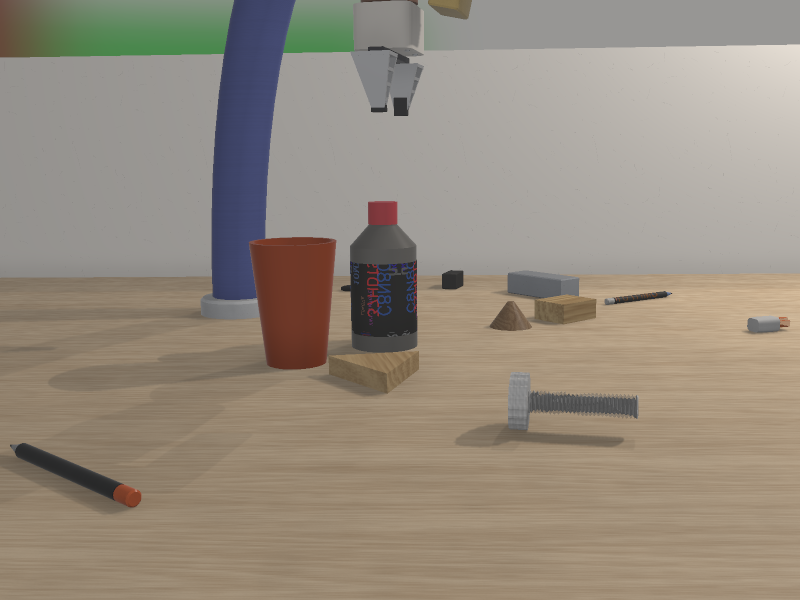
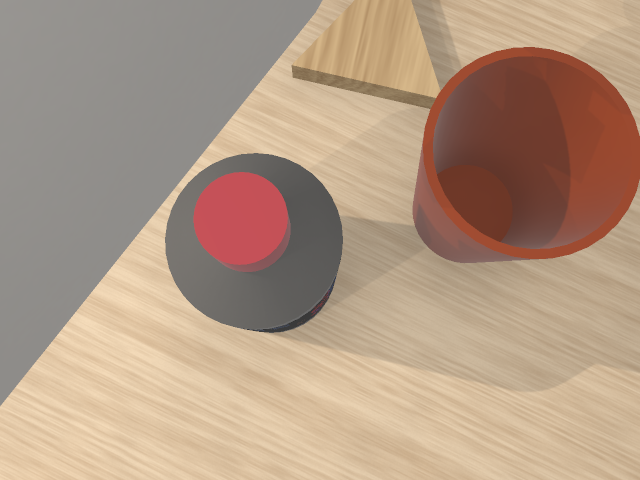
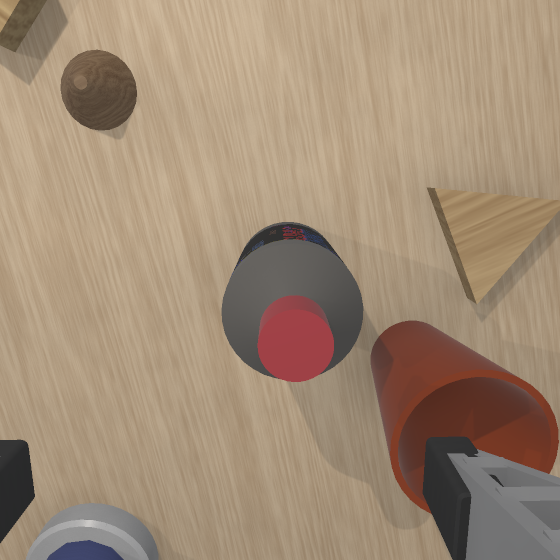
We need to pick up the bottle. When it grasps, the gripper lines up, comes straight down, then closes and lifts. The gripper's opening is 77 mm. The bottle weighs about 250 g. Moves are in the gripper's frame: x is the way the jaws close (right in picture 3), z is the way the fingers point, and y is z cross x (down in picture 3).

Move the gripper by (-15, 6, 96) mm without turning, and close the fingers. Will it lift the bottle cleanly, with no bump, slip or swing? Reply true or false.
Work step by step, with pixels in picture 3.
Open fingertips: (116, 337) and (311, 335)
Their height above the table: 124 mm
Way in: a finger hits the bottle at (328, 364).
Answer: false
